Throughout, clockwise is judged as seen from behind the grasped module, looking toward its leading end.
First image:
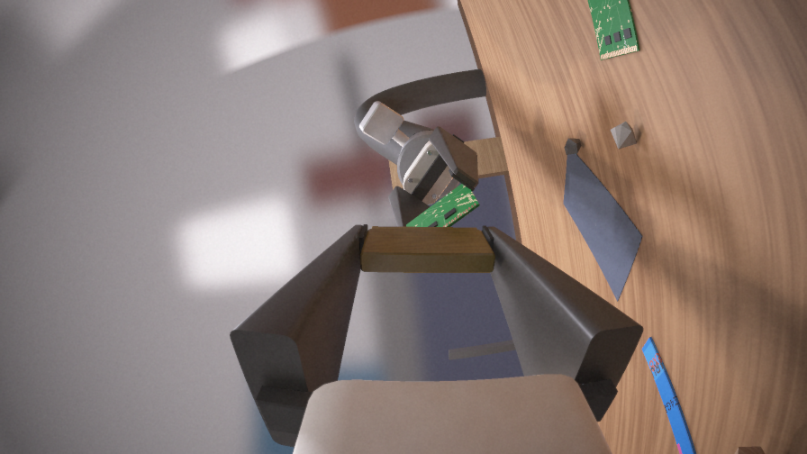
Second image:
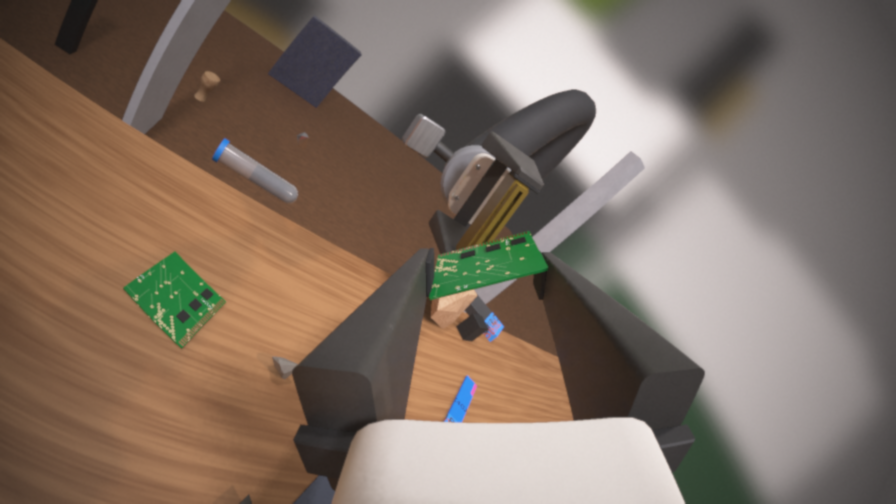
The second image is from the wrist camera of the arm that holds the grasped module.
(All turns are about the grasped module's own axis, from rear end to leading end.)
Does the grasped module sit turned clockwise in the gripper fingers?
no
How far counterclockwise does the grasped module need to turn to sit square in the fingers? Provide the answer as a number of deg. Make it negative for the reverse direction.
-17
